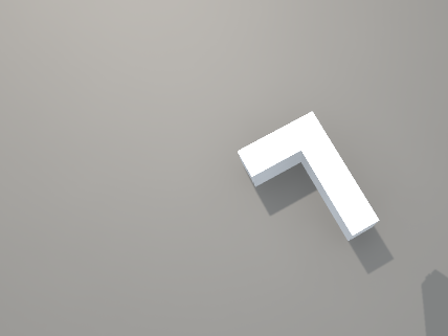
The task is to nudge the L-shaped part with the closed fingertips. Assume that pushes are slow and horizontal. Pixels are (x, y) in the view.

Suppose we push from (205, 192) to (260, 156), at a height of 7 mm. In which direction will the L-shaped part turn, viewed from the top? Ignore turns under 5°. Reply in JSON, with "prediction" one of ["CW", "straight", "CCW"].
{"prediction": "CW"}
